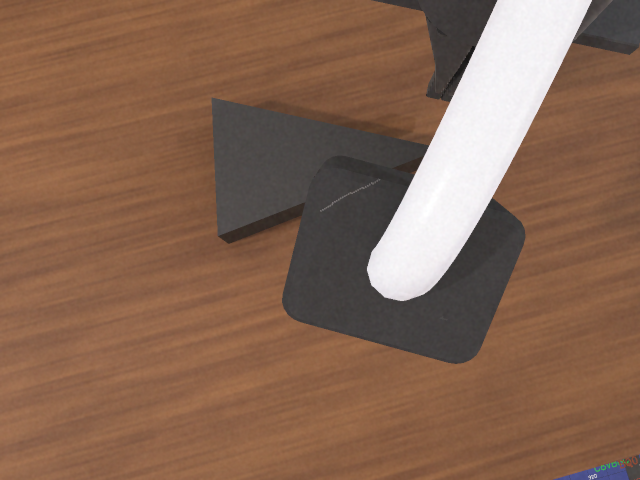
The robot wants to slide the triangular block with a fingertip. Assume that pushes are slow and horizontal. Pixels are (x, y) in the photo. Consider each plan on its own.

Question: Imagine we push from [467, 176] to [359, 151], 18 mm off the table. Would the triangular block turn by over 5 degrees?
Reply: Yes.

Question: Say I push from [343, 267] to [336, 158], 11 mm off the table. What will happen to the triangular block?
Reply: It slides, and turns counterclockwise by about 30° (seen from above).

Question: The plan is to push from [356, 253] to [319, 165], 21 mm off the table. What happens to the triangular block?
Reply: It slides, and turns counterclockwise by about 20° (seen from above).

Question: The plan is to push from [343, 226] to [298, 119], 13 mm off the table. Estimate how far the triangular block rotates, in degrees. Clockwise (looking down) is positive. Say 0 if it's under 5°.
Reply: -50

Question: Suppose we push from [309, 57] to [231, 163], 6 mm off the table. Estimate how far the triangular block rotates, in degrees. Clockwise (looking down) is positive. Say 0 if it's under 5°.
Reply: -33
